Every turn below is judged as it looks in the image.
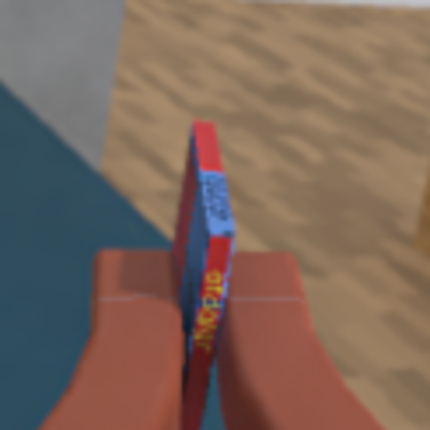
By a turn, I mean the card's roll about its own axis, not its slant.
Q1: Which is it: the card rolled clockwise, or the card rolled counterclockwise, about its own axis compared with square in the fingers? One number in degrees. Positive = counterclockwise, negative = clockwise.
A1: -8
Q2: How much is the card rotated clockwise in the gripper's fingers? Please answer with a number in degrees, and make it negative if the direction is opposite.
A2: 8
